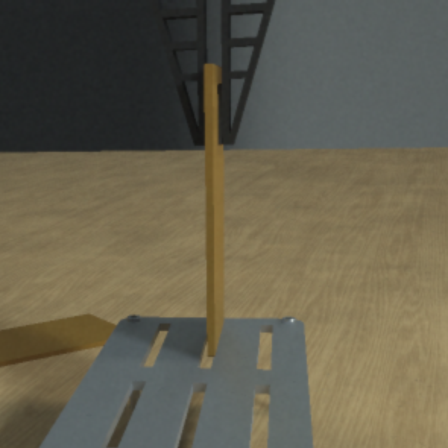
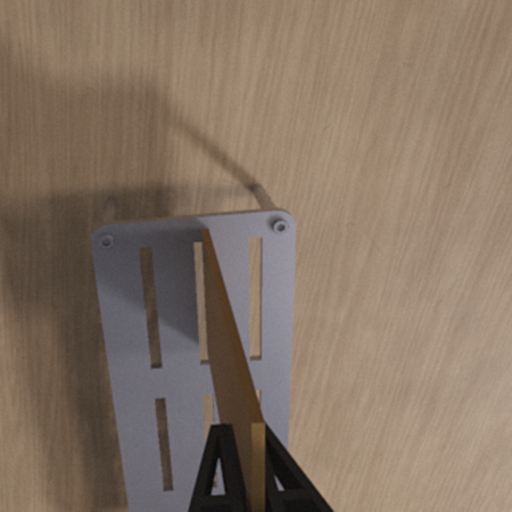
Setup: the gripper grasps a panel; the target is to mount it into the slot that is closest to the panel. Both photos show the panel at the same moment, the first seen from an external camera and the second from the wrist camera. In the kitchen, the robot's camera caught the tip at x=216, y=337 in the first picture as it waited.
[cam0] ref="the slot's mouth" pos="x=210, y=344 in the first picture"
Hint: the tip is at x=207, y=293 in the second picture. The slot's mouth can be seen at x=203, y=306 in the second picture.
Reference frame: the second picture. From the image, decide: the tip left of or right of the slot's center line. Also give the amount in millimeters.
right, 2.6 mm
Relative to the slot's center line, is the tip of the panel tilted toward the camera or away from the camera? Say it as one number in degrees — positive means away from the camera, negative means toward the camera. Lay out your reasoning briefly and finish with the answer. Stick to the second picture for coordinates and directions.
If it were straight, the panel would be seen about 31° from end-on
It's seen about 30° from end-on
Its tail end leans 31 - 30 = 1° toward the camera, so its tip points away from the camera
Final answer: 1
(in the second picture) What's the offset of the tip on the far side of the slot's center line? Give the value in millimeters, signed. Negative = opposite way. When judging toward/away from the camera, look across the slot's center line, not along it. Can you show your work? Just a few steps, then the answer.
The second picture: tip at x=207, y=293, slot at x=203, y=306
The first picture: tip at x=216, y=337, slot at x=210, y=344
Let g be the gap along the axis, d the offset away from the second picture's camera, and s the offset to the right in the second picture
s ≈ 2.6 mm
In the second picture it looks -4.4 mm out along the axis: 0.54 g + 0.84 d - 0.01 s = -4.4
In the first picture it looks 2.5 mm out along the axis: 0.96 g - 0.29 d + 0.02 s = 2.5
Solving: g = 0.8 mm, d = -5.7 mm
Final answer: -5.7
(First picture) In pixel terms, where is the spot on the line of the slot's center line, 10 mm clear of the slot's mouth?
x=210, y=316
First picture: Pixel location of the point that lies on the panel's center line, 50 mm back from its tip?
x=215, y=194
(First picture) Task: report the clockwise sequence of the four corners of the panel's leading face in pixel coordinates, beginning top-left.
x=217, y=320, x=224, y=320, x=214, y=357, x=207, y=356
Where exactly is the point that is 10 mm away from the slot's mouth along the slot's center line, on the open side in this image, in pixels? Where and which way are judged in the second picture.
x=206, y=322
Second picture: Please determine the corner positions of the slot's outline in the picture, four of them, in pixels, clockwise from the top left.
x=193, y=242, x=206, y=241, x=211, y=364, x=200, y=365
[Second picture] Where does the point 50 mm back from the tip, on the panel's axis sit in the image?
x=227, y=384
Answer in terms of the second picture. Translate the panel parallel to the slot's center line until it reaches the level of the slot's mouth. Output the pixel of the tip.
x=207, y=292
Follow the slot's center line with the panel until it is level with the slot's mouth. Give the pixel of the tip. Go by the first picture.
x=216, y=339
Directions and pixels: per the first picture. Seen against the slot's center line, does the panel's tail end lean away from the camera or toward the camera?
away
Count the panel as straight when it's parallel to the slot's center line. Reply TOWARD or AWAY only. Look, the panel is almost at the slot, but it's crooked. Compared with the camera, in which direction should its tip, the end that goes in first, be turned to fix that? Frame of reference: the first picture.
AWAY
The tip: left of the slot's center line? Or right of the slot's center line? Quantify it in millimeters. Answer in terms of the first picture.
right, 2.1 mm
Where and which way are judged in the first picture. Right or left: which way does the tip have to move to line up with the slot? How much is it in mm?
left, 2.1 mm
